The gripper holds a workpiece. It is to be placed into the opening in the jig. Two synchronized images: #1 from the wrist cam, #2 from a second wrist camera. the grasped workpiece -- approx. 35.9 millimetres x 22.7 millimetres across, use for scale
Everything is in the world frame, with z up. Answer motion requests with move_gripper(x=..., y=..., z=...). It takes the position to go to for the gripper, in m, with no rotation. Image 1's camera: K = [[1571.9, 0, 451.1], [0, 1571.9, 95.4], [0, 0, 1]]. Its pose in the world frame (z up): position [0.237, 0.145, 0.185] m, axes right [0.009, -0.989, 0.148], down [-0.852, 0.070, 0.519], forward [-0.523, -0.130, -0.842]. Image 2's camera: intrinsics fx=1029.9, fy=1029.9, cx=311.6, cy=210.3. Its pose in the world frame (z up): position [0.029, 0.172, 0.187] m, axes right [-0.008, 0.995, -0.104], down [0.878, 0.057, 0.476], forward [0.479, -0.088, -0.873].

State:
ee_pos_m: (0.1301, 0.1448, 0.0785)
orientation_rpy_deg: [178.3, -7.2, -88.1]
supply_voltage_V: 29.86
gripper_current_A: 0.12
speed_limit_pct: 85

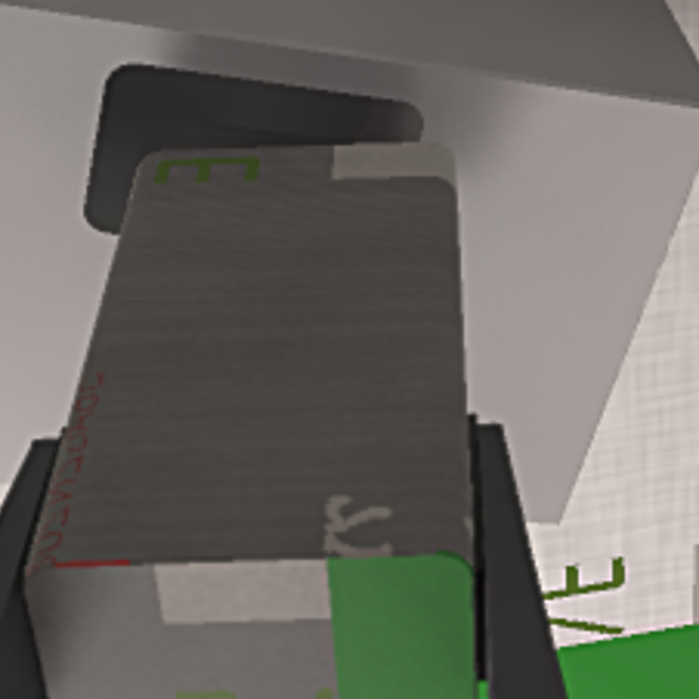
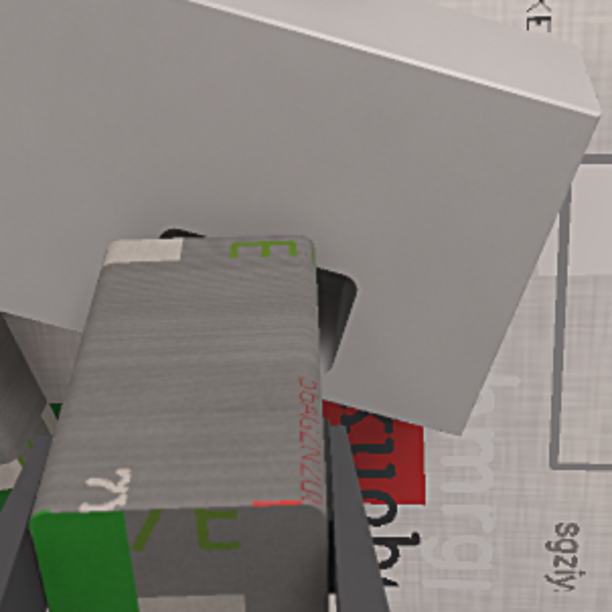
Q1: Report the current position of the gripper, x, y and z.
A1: (0.1301, 0.1448, 0.0785)
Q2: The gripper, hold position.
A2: move_gripper(x=0.1301, y=0.1448, z=0.0785)
